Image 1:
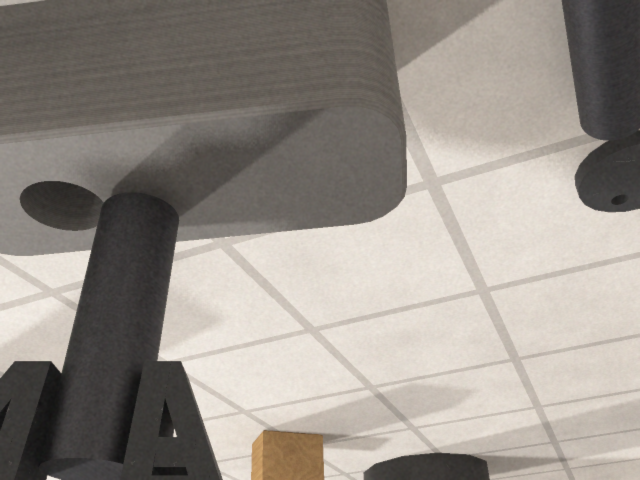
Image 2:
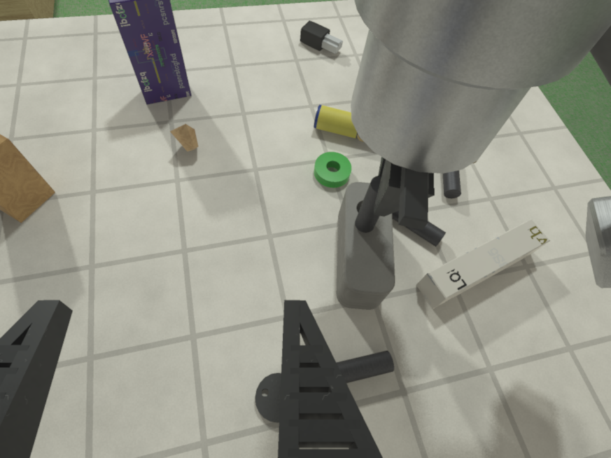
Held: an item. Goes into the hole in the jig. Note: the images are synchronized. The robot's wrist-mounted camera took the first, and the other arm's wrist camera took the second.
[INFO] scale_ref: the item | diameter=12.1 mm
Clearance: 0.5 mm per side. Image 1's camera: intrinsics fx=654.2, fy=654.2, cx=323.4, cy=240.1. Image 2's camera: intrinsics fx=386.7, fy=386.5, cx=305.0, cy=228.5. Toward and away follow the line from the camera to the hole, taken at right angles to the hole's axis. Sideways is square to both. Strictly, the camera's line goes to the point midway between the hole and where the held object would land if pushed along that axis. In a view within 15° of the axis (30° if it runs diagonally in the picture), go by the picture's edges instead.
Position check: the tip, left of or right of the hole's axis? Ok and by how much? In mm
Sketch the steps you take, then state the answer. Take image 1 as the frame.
Tip at [140, 216], hole at [64, 207]
Gap along the axis ≈ 1.8 mm
Pushed straight in, it lands at [142, 206]
Its miss has a component of 76.5 px right
Scale that way ≈ 6.6 px/mm
Offset = 76.5 / 6.6 = 11.6 mm
So: Right, 11.6 mm

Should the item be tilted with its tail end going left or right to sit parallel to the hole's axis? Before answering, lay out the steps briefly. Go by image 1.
Tip at [140, 216]
30 mm back along its center line: [104, 397]
If it were straight, that would be at [113, 397]
The difference has a component of 8.4 px left
At about 7.81 px/mm, that's 8.4 / 7.81 = 1.1 mm
Its tail end leans asin(1.1 / 30) = 2° that way, so its tip points right
So: Right
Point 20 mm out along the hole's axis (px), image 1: [37, 319]
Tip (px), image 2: [364, 224]
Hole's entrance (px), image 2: [366, 208]
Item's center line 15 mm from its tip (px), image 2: [370, 210]
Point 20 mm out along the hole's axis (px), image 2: [374, 191]
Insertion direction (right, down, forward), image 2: [-0.08, 0.47, 0.88]
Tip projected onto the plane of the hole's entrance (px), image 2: [363, 225]
